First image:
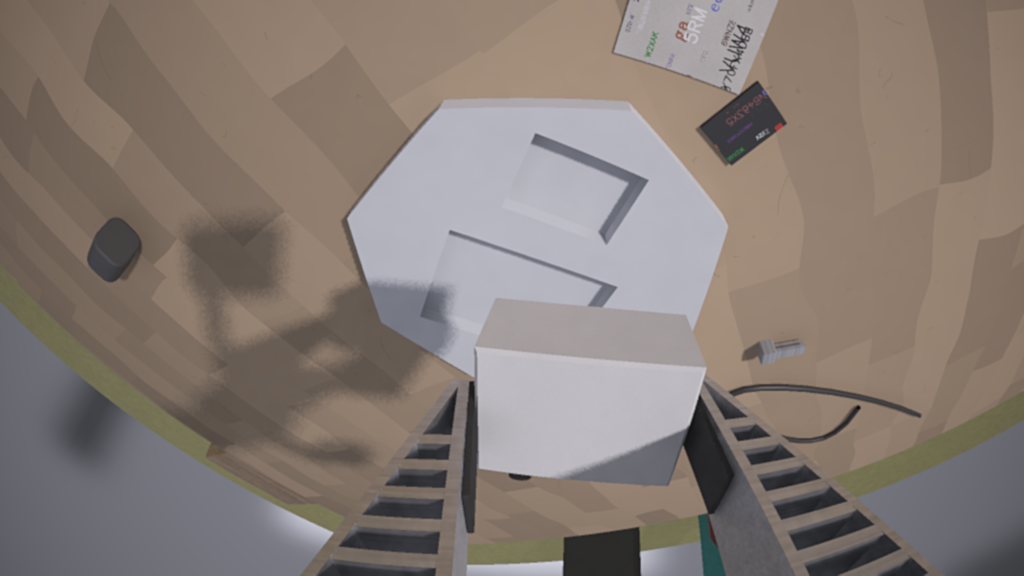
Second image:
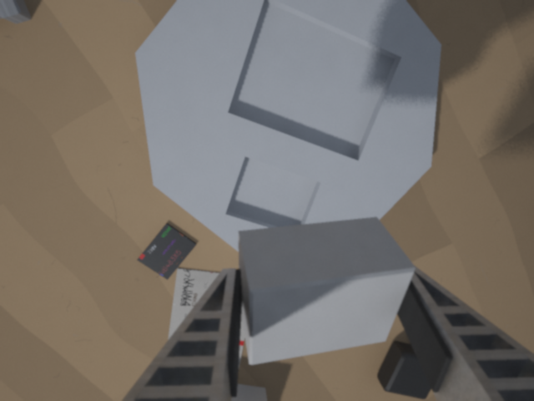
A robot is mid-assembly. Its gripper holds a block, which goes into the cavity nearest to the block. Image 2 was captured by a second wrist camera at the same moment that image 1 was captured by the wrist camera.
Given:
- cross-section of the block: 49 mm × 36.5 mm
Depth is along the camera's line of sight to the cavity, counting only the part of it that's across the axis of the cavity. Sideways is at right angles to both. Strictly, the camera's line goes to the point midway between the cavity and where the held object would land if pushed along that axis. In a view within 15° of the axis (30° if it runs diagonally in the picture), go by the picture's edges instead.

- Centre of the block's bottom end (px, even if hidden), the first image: [584, 365]
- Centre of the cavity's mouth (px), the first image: [574, 193]
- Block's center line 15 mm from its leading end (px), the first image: [583, 398]
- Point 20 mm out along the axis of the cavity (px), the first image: [575, 221]
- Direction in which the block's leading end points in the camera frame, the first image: [0.15, -0.40, 0.90]
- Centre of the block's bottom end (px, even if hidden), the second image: [304, 260]
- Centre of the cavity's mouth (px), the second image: [273, 198]
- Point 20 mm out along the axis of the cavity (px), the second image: [278, 206]
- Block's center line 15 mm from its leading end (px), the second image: [317, 292]
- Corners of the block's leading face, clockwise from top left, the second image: [240, 230], [373, 217], [354, 284], [241, 299]
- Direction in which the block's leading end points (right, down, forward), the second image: [-0.20, -0.56, 0.80]
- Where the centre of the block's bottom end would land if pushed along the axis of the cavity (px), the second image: [272, 200]
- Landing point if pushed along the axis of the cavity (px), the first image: [576, 190]

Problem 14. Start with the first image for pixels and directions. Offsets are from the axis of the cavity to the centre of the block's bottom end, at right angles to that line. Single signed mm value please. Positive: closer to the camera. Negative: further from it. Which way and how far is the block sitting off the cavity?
1.5

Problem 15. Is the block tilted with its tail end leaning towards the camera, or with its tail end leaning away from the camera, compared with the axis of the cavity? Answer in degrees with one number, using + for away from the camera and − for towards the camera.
-21

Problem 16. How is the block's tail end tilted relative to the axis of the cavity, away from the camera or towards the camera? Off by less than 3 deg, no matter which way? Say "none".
Towards

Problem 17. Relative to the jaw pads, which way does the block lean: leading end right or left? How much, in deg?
10 deg right

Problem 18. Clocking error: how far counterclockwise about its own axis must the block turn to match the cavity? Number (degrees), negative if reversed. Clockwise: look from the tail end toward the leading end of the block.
-21

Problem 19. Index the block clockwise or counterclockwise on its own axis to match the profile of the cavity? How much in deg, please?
21 deg clockwise

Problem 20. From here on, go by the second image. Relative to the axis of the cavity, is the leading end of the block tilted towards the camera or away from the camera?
Towards
